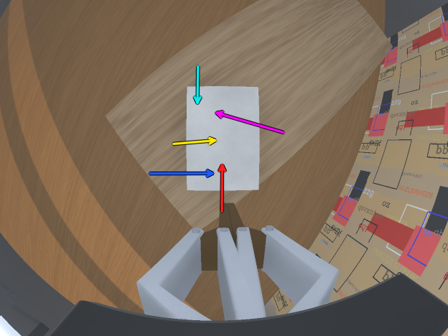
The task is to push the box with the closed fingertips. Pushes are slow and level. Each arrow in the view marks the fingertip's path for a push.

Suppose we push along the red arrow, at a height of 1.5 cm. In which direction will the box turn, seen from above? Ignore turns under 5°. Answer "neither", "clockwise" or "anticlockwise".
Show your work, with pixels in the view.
The push goes from (221, 211) to (222, 165).
In the view, it goes mostly up.
The center of mass is at (222, 138).
The push's line passes through the center of mass.
Pushing up, through the center of mass, slides it with almost no turn.
Answer: neither
